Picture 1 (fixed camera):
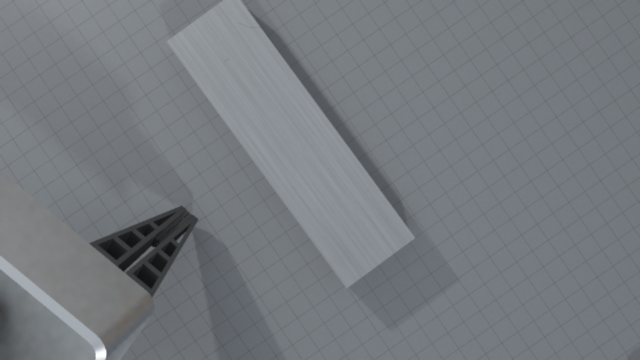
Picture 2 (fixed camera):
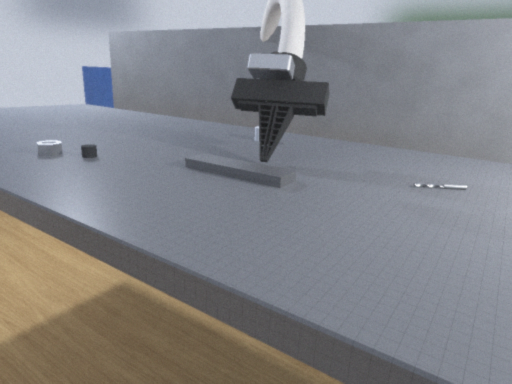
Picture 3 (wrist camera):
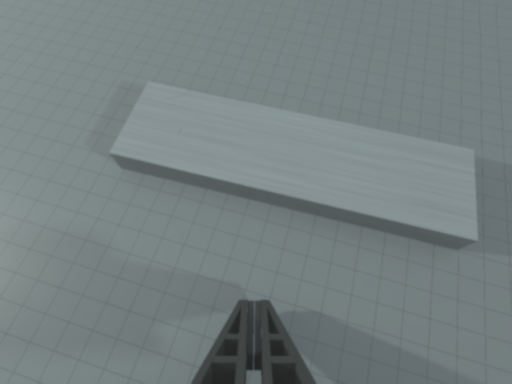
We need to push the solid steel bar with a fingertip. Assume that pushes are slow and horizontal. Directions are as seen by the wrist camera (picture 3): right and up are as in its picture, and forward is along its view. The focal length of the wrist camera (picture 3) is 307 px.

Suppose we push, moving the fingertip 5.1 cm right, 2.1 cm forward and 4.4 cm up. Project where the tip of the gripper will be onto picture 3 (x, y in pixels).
[371, 188]

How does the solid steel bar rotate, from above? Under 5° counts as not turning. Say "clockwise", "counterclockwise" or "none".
counterclockwise

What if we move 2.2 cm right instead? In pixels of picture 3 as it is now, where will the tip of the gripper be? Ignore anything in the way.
[314, 307]

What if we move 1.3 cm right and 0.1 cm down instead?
[289, 309]
